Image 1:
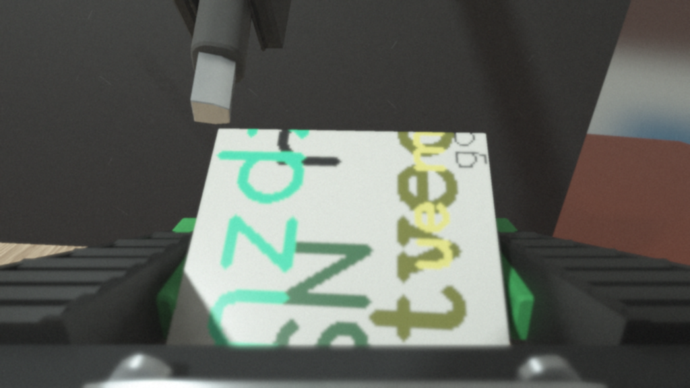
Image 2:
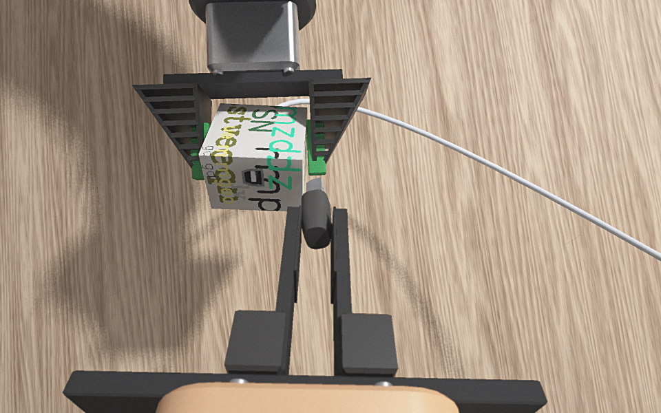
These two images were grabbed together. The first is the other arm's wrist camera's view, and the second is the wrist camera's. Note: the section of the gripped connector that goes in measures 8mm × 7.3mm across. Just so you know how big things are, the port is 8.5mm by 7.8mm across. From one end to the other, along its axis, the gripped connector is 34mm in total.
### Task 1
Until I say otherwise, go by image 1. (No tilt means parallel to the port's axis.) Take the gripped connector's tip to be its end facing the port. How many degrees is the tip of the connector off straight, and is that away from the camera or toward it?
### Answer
5°, away from the camera
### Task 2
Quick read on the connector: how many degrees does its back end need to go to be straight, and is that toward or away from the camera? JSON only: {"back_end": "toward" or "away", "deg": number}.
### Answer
{"back_end": "away", "deg": 5}
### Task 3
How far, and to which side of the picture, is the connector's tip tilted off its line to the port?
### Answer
4° to the right
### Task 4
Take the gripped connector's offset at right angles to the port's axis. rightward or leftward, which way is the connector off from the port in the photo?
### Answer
leftward
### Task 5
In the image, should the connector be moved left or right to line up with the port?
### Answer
Right
